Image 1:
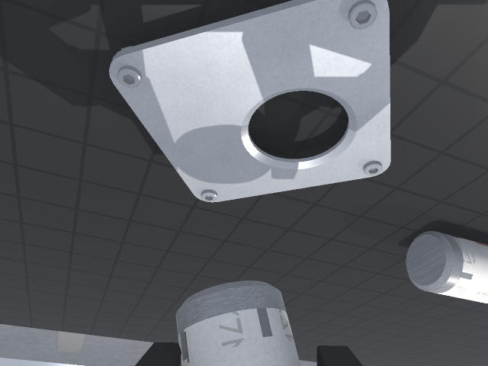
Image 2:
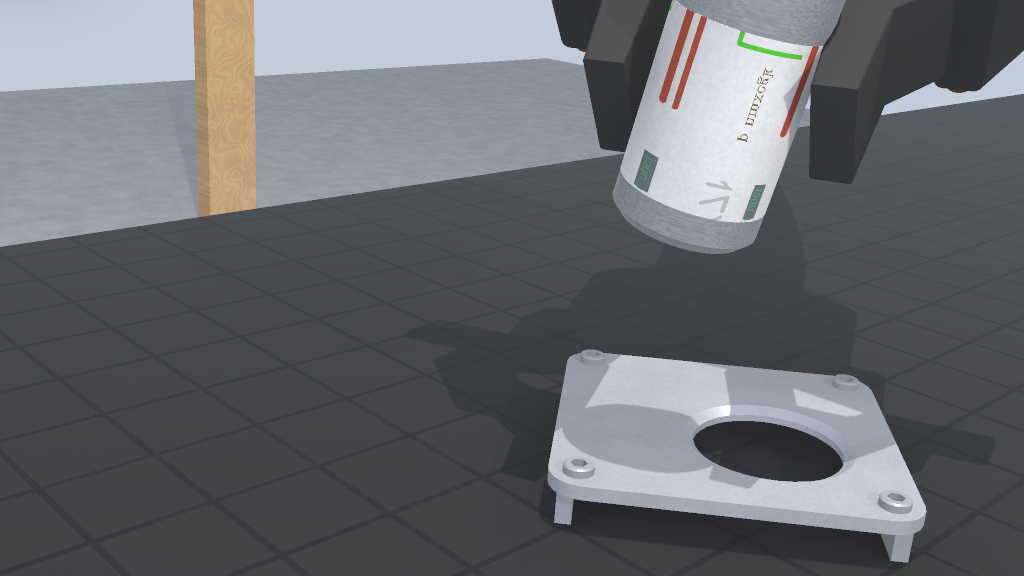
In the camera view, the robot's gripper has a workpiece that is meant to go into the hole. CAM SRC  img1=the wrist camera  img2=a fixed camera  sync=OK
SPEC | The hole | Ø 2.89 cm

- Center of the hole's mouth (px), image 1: [298, 133]
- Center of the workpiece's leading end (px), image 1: [228, 298]
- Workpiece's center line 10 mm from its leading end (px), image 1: [235, 340]
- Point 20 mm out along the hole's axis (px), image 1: [303, 190]
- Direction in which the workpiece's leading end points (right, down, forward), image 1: [-0.20, -0.81, 0.55]
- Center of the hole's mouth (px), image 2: [768, 440]
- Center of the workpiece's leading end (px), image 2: [680, 224]
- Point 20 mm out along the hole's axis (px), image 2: [782, 344]
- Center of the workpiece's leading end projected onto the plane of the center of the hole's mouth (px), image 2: [655, 445]
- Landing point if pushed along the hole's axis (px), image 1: [234, 163]

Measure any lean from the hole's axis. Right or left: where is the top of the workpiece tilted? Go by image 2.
right

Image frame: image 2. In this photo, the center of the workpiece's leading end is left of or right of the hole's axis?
Left

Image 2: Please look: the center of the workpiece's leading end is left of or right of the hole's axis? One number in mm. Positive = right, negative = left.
-21.0

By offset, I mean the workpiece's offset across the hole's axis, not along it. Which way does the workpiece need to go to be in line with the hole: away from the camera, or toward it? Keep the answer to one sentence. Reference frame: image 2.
It needs to go away from the camera.

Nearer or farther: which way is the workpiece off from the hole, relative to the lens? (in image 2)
Nearer

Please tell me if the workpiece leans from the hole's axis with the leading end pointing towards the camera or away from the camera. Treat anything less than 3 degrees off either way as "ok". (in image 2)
Away

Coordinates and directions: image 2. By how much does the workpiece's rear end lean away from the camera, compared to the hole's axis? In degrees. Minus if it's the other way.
-5
